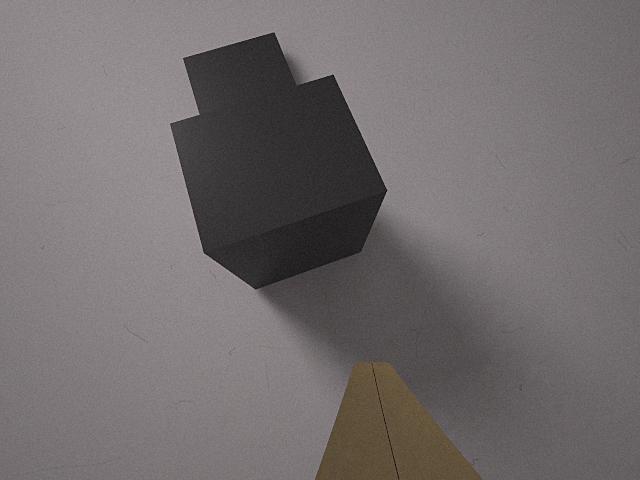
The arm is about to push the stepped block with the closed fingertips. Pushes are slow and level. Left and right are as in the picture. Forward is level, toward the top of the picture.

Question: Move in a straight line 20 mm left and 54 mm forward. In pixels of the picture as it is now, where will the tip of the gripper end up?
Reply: (303, 193)

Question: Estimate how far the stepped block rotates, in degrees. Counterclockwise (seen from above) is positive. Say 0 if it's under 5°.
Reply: 0

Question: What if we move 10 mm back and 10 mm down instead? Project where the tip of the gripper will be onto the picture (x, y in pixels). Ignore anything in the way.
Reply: (368, 399)

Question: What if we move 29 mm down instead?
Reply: (359, 360)
